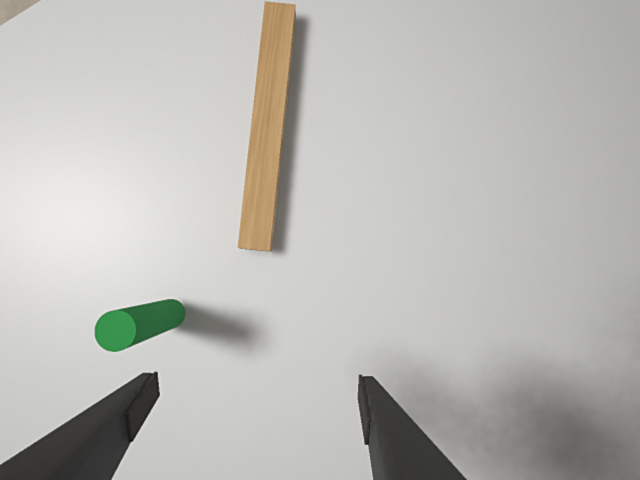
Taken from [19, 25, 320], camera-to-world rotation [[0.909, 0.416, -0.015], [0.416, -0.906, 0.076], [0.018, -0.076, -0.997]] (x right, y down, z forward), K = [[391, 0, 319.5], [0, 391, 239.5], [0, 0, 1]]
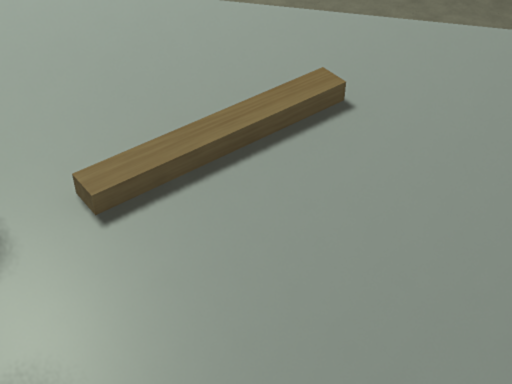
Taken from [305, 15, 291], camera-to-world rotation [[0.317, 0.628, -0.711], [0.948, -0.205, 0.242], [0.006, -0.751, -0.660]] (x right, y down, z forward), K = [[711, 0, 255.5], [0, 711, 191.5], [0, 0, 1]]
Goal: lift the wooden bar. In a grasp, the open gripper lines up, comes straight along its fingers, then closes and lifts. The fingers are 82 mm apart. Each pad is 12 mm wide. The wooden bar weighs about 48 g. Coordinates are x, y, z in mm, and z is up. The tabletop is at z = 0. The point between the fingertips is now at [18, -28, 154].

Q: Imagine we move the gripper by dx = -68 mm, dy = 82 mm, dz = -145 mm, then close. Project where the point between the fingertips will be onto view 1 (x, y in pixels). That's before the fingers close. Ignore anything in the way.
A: [250, 200]

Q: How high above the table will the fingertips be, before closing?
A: 9 mm

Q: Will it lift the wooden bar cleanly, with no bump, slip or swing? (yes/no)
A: yes

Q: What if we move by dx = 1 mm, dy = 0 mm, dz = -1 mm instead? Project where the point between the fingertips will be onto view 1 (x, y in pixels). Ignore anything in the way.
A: [262, 385]

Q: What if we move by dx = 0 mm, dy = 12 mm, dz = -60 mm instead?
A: [282, 334]

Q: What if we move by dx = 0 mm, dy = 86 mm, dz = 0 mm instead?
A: [344, 198]

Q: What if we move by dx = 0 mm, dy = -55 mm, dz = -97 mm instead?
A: [243, 420]
